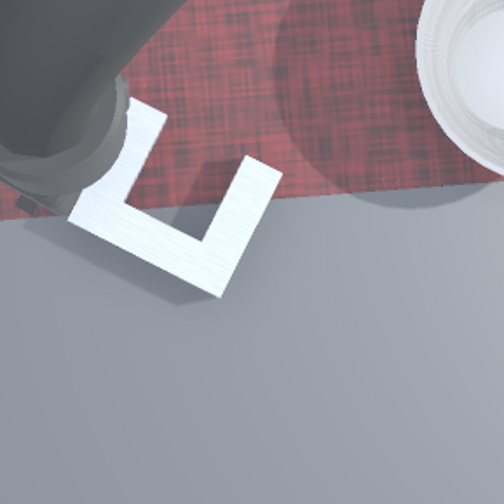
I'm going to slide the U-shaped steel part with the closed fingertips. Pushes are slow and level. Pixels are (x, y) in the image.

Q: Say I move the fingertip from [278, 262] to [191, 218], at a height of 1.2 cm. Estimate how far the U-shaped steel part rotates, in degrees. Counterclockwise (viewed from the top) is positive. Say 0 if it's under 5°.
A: 0
